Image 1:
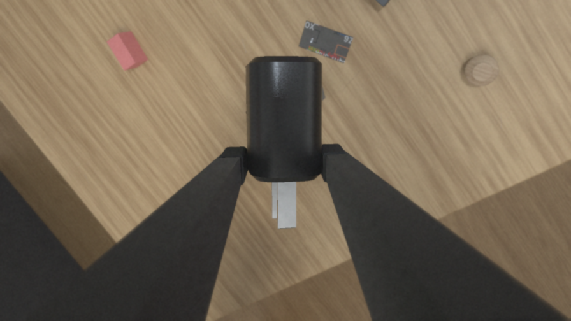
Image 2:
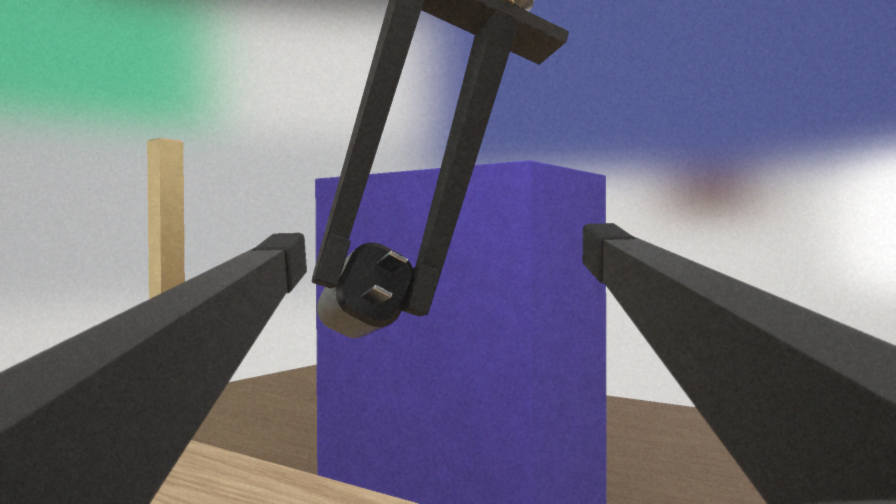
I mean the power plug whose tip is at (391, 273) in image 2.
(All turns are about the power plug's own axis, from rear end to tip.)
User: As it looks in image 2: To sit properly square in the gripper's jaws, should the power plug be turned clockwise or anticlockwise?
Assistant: Anticlockwise

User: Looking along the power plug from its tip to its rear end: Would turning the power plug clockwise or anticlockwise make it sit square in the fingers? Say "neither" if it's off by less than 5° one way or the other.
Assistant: Anticlockwise

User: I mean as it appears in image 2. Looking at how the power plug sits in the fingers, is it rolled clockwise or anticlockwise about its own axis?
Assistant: Clockwise

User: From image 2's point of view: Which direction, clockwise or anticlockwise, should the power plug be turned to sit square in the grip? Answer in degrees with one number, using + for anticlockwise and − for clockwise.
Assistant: 10
